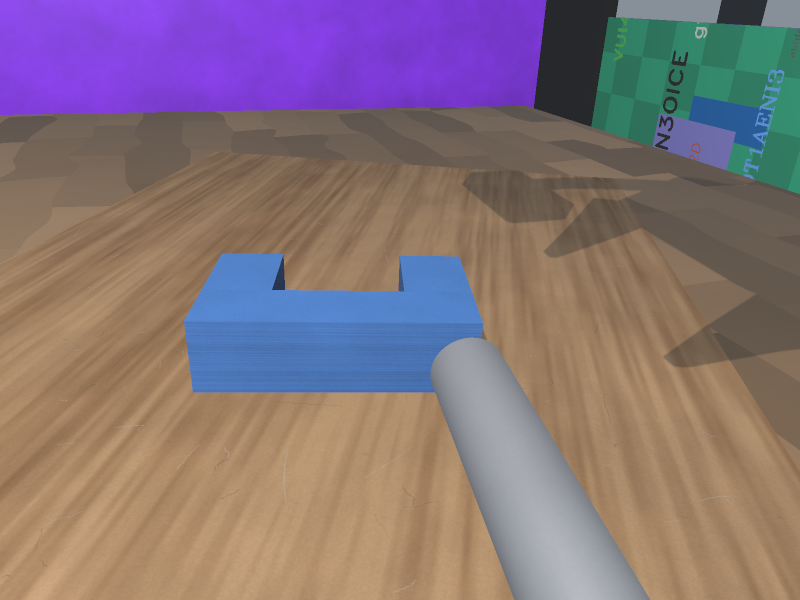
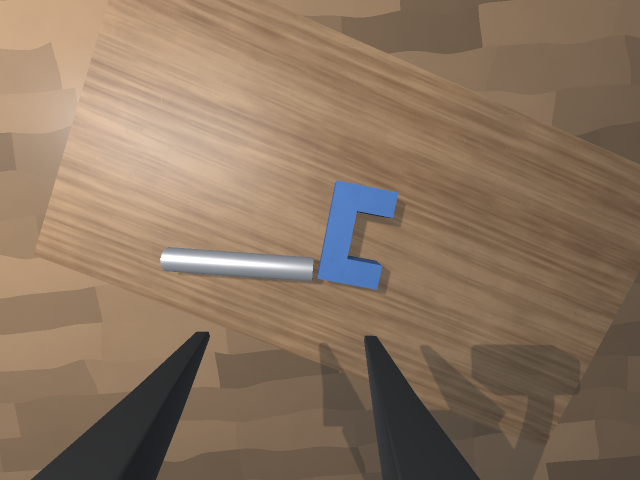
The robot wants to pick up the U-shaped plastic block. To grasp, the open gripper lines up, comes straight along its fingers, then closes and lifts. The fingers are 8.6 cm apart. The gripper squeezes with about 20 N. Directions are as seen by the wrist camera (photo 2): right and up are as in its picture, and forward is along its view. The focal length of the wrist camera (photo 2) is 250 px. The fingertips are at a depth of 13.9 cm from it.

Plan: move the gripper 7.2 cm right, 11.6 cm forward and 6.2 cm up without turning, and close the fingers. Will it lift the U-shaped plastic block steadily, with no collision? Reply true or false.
false
